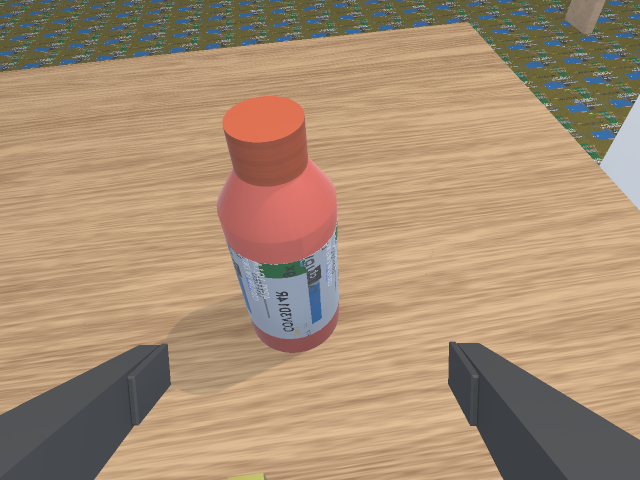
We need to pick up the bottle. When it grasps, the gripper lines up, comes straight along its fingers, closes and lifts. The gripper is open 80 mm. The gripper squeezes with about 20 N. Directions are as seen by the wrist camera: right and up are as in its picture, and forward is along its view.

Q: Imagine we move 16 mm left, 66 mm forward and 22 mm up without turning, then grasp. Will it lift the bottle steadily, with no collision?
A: Yes.

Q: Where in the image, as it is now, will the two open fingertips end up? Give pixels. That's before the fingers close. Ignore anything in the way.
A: [186, 271] and [366, 269]

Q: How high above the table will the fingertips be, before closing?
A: 55 mm

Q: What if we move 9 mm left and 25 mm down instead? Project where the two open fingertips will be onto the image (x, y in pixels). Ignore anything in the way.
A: [139, 448] and [417, 449]

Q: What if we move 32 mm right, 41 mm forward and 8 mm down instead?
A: [289, 355] and [500, 354]
